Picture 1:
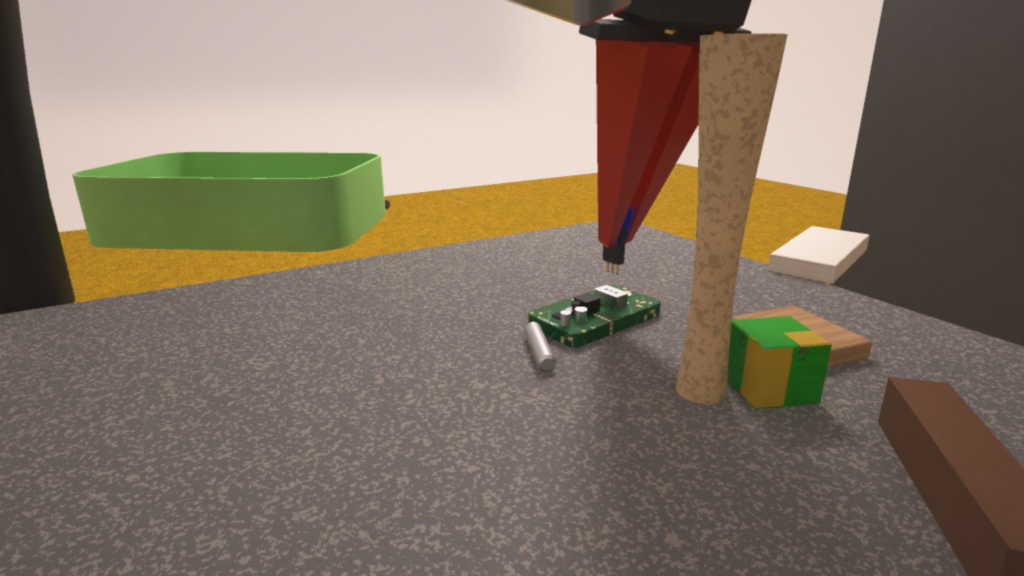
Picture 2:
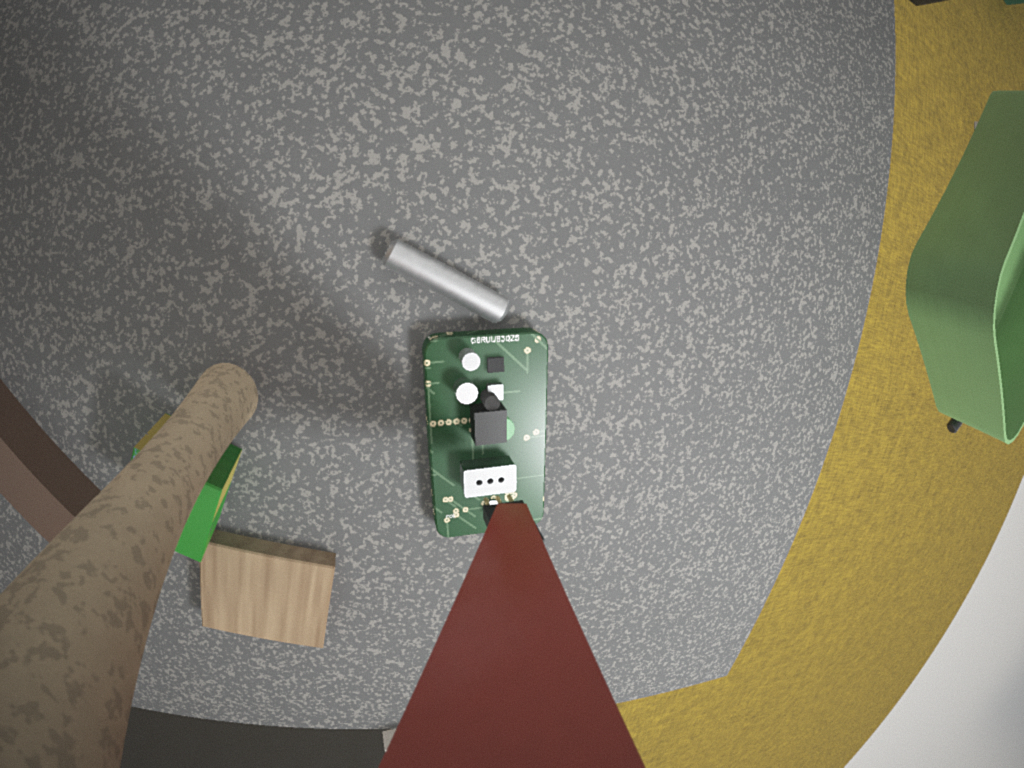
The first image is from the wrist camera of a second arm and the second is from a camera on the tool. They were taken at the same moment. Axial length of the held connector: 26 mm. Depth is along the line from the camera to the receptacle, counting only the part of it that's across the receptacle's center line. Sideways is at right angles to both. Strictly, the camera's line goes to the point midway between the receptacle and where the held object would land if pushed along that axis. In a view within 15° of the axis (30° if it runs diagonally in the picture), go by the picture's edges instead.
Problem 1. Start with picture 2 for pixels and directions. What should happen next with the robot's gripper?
It's lined up and straight, so guide it straight in.
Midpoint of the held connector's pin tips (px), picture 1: [612, 273]
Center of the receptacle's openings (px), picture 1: [611, 290]
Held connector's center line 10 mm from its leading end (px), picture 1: [613, 255]
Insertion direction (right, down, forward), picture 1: [0.01, 0.94, 0.35]
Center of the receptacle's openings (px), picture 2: [490, 481]
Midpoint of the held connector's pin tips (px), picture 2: [497, 497]
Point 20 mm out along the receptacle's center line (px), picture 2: [506, 515]
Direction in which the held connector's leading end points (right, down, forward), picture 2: [-0.26, -0.31, 0.91]
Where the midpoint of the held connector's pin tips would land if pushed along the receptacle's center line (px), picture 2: [489, 481]
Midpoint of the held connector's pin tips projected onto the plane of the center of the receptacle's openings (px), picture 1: [611, 291]
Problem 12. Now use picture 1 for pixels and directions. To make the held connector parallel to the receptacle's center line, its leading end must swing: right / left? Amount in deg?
Right, 0.1°
